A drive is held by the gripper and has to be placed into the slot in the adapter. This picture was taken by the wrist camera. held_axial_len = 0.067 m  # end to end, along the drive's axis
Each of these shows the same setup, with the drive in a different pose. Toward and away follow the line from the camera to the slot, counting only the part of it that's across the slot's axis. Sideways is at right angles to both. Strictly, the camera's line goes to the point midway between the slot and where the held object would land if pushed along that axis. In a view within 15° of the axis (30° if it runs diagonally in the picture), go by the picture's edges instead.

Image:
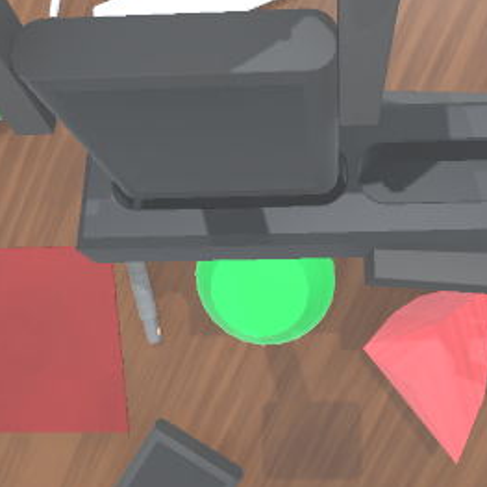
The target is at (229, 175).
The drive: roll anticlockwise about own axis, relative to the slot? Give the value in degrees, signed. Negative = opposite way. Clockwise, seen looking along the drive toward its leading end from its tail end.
0.0
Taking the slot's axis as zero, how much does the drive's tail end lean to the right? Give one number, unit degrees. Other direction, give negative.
0.0
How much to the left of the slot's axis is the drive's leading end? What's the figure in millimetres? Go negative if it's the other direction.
0
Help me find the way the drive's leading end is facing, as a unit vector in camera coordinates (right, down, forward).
[0.05, 0.36, 0.93]

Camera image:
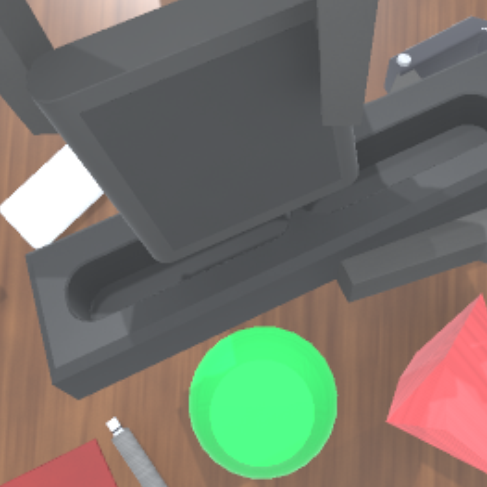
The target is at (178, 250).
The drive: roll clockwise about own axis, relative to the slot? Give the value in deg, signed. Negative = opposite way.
1.2
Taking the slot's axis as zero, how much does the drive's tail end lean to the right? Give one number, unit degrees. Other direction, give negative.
0.0
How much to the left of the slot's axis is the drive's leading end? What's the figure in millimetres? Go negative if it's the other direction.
-23
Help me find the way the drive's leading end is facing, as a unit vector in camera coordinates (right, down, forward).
[0.14, 0.54, 0.83]

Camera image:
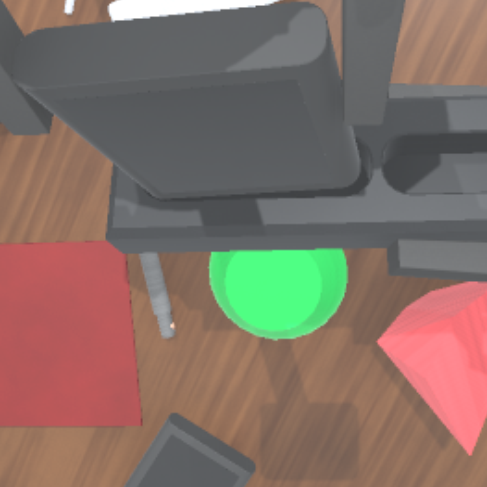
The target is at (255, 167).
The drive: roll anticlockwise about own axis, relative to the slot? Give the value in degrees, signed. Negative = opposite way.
0.0
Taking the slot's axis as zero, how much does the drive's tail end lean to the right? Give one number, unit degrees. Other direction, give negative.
-6.5
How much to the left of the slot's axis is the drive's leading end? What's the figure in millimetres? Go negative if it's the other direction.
1
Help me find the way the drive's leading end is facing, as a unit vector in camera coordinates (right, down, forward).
[0.17, 0.34, 0.92]

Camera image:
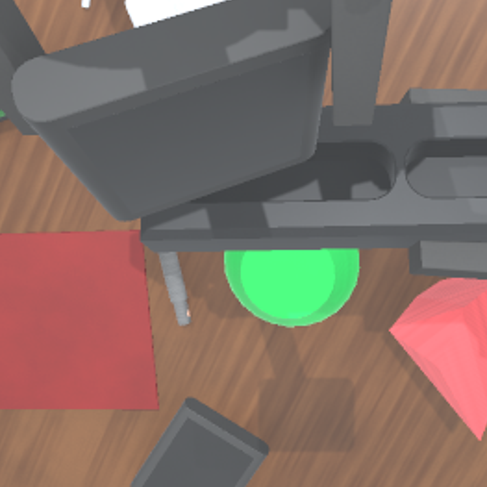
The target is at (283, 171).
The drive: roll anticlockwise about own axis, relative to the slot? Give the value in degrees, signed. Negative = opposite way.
20.1
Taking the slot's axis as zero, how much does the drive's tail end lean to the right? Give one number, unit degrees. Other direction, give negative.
4.3
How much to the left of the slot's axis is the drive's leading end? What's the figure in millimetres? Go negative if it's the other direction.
18
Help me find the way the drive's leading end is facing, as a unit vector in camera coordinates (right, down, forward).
[-0.03, 0.33, 0.94]

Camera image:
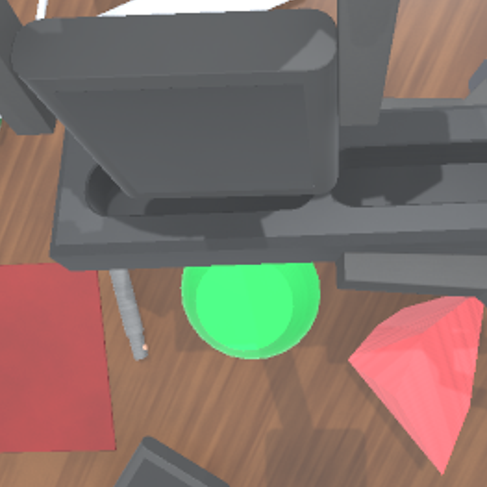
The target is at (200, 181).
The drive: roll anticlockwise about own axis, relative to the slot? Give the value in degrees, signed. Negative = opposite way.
-0.9
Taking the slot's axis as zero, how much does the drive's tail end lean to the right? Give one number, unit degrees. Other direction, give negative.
-0.7
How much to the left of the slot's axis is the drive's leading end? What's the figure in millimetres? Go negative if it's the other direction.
-8
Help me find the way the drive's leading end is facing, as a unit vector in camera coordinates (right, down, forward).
[0.05, 0.36, 0.93]

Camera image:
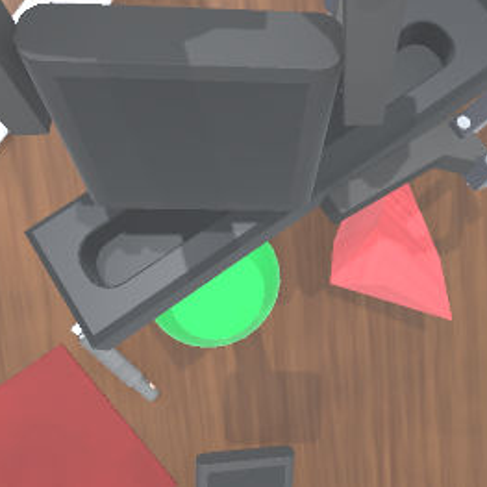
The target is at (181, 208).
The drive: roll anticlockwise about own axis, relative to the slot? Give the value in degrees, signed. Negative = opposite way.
-34.5
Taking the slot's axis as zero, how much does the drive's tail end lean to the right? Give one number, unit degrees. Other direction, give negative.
4.9
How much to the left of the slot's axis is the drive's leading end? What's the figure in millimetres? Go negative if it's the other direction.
-8
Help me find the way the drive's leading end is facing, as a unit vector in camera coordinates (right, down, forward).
[-0.08, 0.44, 0.89]
